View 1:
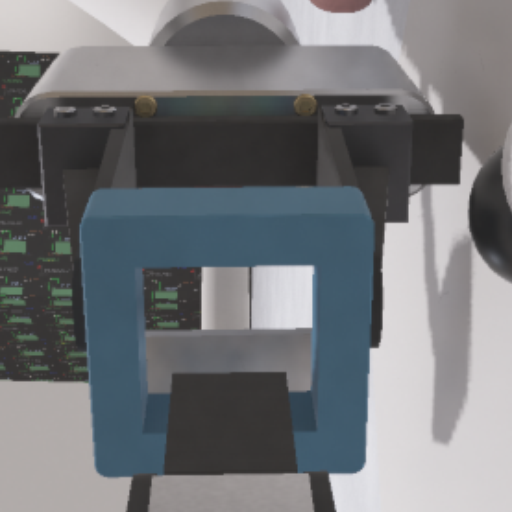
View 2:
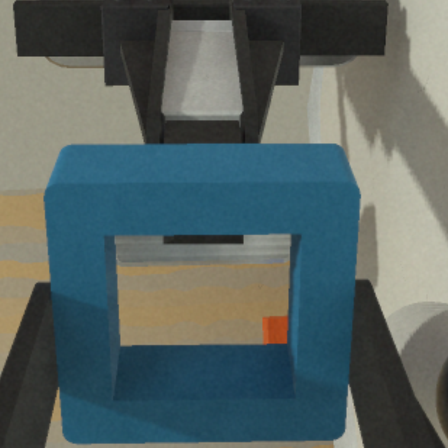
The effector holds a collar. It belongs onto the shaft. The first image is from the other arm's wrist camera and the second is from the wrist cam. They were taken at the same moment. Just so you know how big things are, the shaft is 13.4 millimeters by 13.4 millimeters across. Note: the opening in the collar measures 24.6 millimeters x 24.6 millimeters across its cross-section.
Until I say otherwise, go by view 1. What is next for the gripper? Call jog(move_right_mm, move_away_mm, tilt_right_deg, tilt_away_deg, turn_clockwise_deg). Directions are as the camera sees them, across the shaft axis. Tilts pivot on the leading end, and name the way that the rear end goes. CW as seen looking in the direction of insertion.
jog(0.0, 0.0, 0, 0, 0)
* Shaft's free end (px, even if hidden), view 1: (229, 416)
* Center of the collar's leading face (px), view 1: (229, 352)
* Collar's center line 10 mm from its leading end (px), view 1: (228, 325)
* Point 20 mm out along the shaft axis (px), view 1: (229, 353)
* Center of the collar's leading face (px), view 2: (203, 270)
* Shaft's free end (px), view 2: (203, 212)
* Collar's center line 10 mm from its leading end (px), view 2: (203, 305)
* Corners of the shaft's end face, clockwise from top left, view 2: (172, 185), (232, 184), (232, 238), (173, 239)
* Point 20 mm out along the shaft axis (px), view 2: (203, 269)
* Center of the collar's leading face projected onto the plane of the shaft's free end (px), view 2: (203, 212)
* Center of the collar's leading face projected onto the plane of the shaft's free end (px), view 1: (229, 416)
